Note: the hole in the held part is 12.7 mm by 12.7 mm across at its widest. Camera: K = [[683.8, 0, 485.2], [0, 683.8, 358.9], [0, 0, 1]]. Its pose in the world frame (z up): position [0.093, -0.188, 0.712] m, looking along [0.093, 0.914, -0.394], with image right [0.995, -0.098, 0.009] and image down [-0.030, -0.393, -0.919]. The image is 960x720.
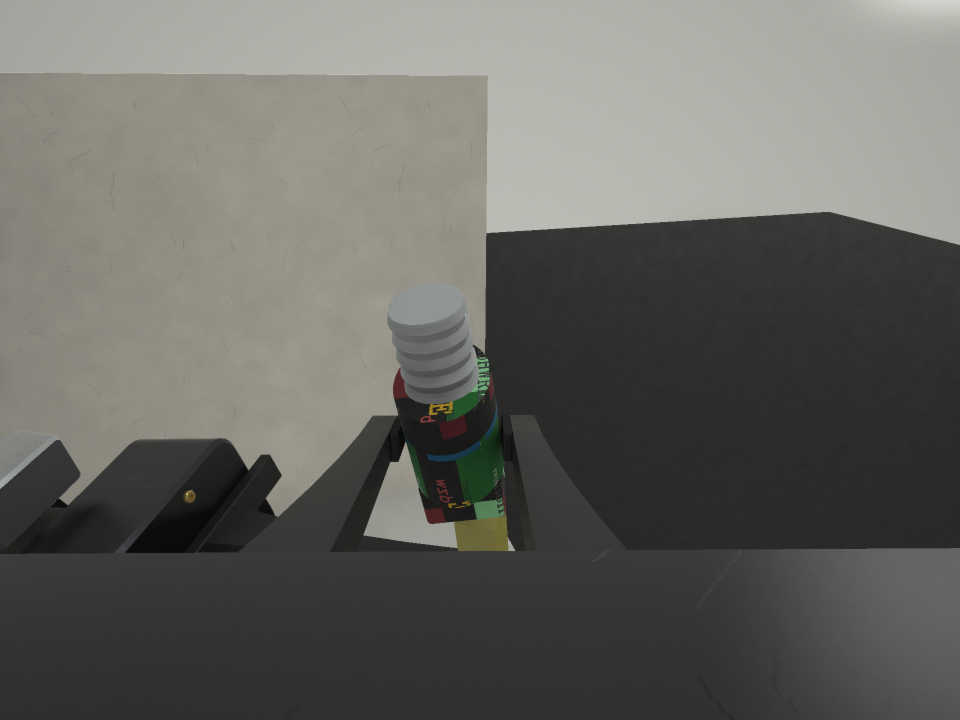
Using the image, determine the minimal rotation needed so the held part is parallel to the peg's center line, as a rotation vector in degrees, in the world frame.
[1, 4, 1]

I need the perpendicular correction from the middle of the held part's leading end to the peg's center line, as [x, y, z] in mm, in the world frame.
[2.9, 6.6, 1.8]

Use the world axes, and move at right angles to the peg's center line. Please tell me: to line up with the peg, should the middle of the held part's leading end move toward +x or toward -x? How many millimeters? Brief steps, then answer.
Move to the right ≈ 3.0 mm, along [1.00, -0.02, 0.09]
Move further from the camera ≈ 6.8 mm, along [0.00, 0.98, 0.22]
x: 3.0 × 1.0 + 6.8 × 0.0 = 3.0 mm
Answer: 3.0 mm +x

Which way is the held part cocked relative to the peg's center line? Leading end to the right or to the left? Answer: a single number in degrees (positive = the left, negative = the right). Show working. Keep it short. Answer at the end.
Leading end at [467, 491]
50 mm back along its center line: [432, 335]
If it were straight, that would be at [448, 336]
The difference has a component of 16.3 px to the left
At about 4.49 px/mm, that's 16.3 / 4.49 = 3.6 mm
Its tail end leans asin(3.6 / 50) = 4° that way, so its leading end points to the right
Answer: -4

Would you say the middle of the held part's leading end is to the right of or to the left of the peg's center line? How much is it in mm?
3.0 mm left

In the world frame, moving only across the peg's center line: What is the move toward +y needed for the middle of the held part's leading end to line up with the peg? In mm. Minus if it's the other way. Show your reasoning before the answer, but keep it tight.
Move to the right ≈ 3.0 mm, along [1.00, -0.02, 0.09]
Move further from the camera ≈ 6.8 mm, along [0.00, 0.98, 0.22]
y: 3.0 × -0.02 + 6.8 × 0.98 = 6.6 mm
Answer: 6.6

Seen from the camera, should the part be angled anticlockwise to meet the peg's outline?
No

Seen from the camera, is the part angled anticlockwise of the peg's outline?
Yes

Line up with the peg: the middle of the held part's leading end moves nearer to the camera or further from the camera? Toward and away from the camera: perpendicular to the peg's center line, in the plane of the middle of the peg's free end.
Further

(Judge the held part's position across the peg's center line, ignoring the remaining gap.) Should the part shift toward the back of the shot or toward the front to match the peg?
Toward the back

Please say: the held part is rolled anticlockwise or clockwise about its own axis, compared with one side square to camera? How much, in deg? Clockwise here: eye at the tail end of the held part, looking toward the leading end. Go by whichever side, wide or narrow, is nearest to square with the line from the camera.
10 deg clockwise

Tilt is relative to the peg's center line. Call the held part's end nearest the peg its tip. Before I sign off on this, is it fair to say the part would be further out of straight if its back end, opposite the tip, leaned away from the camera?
Yes

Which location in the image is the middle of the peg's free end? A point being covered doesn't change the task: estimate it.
[479, 511]

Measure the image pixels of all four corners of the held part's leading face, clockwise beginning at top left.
[431, 469], [503, 461], [506, 517], [427, 525]

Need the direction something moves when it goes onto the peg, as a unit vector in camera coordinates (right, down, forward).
[0.07, 0.81, 0.59]

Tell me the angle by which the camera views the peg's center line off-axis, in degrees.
41

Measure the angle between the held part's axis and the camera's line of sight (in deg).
45

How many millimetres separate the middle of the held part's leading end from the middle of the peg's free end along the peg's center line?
15.9 mm

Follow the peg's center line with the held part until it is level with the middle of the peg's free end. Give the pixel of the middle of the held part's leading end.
[471, 531]

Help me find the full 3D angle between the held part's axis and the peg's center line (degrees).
4
